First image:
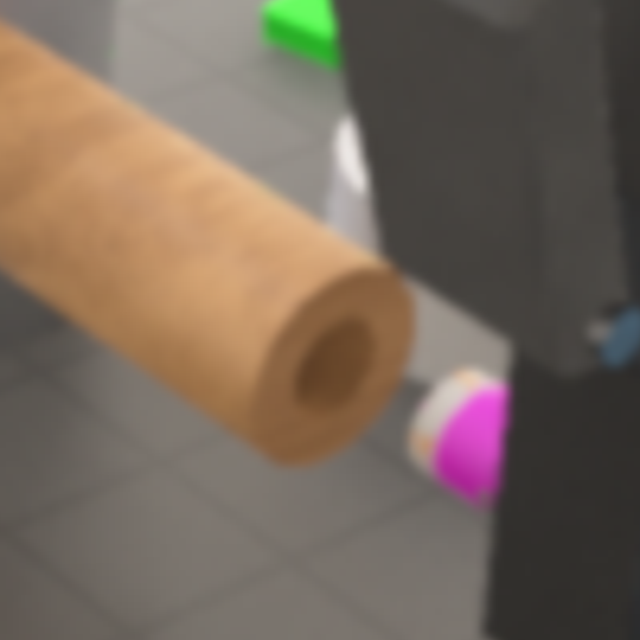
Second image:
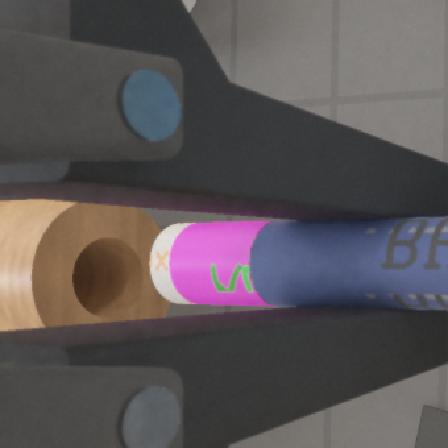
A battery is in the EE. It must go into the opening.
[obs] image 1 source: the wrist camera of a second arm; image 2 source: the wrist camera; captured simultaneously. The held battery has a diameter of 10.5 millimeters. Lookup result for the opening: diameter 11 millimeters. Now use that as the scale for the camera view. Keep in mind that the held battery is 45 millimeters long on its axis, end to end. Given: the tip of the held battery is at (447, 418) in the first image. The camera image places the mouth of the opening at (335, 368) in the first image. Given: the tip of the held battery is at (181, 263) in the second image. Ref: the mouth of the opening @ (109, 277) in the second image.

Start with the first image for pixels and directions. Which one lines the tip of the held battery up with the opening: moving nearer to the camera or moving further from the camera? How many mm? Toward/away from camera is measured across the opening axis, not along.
1 mm nearer
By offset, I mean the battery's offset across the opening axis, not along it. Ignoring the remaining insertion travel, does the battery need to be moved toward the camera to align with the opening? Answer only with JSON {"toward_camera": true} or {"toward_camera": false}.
{"toward_camera": true}
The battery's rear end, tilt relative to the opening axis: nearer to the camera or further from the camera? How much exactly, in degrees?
0°
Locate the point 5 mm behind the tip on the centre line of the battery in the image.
(484, 443)
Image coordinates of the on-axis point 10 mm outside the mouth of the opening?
(406, 416)
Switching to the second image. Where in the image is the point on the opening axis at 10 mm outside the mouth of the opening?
(166, 278)
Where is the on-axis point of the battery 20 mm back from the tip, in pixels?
(309, 263)
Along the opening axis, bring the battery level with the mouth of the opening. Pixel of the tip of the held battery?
(103, 263)
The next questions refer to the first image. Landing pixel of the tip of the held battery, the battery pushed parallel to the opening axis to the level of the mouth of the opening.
(350, 353)
